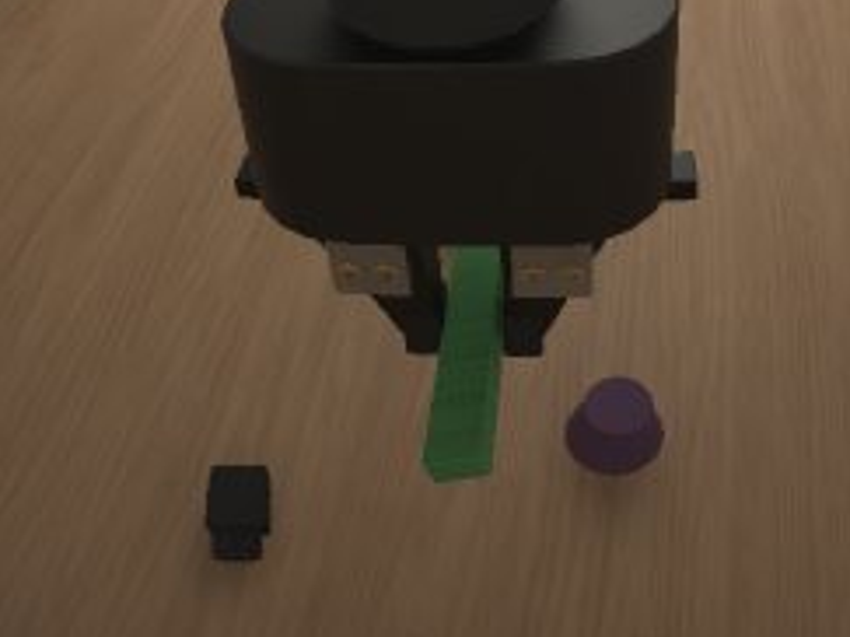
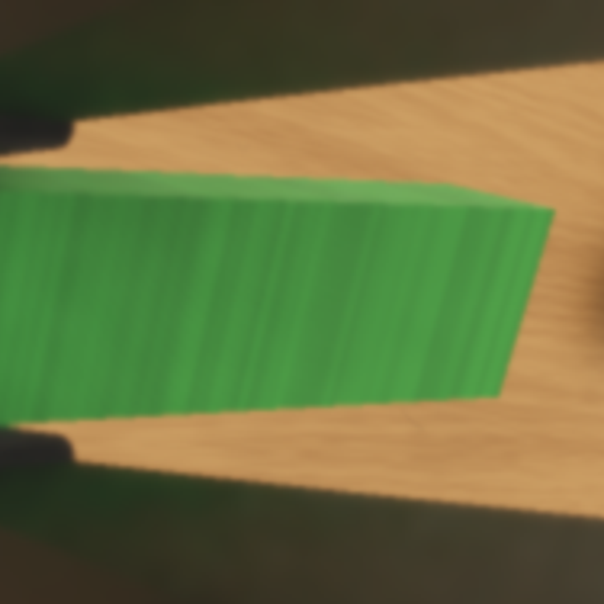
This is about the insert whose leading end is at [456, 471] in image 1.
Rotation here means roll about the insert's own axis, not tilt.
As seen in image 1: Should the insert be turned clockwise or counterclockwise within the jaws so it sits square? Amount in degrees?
17° clockwise
